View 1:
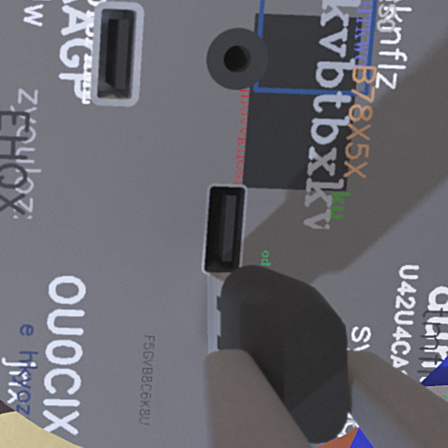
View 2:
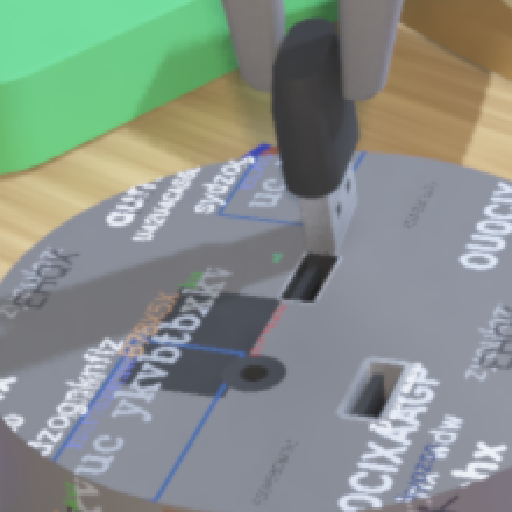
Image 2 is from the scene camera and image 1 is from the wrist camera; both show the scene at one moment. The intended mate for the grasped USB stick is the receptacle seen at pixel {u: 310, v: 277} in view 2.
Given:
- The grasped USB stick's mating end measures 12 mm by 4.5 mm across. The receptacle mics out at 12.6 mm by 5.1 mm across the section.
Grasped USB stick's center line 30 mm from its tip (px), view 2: (306, 59)
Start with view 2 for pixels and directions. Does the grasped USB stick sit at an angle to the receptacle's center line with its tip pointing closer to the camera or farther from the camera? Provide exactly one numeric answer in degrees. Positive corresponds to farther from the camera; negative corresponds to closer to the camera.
9
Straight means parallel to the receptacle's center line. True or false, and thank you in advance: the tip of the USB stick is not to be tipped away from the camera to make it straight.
True
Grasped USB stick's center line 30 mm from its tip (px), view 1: (308, 370)
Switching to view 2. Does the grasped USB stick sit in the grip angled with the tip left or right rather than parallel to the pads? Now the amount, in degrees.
Right, 2°
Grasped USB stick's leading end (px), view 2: (333, 226)
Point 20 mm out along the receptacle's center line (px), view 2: (301, 153)
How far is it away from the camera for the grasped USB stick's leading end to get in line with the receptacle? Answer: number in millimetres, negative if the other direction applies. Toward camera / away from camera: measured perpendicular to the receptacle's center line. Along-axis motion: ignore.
-11.5
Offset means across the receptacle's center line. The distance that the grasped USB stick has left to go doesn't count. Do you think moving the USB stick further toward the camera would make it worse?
No
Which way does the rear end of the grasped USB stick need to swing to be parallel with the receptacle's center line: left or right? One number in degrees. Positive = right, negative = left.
5
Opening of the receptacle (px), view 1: (224, 229)
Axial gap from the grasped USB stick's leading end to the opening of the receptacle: 1.2 mm
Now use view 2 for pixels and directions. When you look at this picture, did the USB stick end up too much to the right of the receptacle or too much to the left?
right
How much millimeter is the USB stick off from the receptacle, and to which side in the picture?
3.7 mm to the right
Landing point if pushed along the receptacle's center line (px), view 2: (333, 233)
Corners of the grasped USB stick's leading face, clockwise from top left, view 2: (328, 198), (358, 200), (337, 255), (307, 252)
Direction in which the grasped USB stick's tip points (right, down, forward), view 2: [0.10, 0.76, 0.65]
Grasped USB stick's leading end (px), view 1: (222, 315)
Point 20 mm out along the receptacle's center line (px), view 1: (271, 274)
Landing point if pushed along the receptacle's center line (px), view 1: (220, 312)
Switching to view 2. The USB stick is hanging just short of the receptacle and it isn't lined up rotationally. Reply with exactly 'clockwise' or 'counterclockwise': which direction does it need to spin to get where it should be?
clockwise
